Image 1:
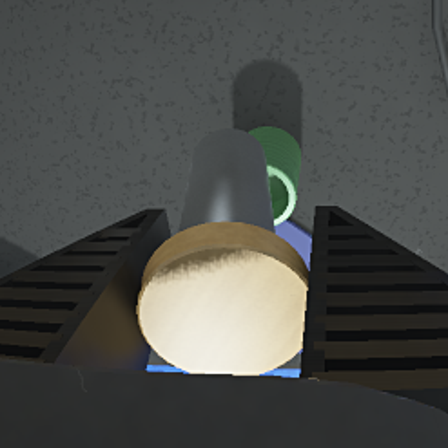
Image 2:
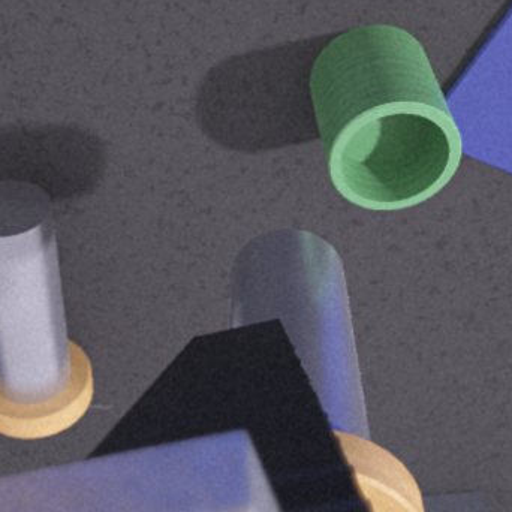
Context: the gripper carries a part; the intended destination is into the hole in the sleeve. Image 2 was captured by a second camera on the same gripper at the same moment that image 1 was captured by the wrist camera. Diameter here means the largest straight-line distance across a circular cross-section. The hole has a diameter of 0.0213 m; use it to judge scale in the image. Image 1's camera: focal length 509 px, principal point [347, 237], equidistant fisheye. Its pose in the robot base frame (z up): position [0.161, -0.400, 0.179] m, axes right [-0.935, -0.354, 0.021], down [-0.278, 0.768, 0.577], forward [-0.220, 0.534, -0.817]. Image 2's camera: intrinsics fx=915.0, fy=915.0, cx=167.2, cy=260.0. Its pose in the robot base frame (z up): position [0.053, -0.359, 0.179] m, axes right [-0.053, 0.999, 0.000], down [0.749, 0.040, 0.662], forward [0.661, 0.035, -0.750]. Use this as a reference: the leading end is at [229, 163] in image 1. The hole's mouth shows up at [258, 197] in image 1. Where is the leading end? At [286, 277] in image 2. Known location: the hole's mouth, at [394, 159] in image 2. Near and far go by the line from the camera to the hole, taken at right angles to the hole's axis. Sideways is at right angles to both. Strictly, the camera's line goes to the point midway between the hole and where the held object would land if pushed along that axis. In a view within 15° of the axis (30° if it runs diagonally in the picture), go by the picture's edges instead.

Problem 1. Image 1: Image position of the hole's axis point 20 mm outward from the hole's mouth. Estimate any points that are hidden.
[250, 230]
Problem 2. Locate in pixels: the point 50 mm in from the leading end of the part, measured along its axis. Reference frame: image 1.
[226, 271]
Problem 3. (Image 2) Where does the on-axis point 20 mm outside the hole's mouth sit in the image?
[415, 223]
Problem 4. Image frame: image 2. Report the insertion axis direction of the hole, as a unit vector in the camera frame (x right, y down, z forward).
[0.00, -0.66, 0.75]
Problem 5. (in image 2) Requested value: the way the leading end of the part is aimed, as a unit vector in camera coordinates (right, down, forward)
[0.08, -0.54, 0.84]
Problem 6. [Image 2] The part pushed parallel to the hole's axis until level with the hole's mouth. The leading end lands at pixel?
[275, 201]
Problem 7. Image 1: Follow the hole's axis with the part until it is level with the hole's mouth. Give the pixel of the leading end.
[242, 130]
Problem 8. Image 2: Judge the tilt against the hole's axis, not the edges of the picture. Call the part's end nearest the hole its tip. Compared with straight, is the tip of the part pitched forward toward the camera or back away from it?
The tip is pitched back away from the camera.
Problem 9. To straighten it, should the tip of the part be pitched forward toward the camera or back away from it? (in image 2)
The tip should be pitched forward toward the camera.
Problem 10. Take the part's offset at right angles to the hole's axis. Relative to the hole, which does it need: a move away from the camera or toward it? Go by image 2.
toward
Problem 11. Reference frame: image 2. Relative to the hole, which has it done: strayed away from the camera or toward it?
away
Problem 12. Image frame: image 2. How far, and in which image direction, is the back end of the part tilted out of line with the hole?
2° to the left
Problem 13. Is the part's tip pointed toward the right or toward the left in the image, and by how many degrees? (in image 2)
Toward the right, 2°
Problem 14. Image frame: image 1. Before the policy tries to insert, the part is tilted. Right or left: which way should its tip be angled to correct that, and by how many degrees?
Right, 9 degrees
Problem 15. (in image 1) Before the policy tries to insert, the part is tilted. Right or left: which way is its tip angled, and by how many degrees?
Left, 9 degrees
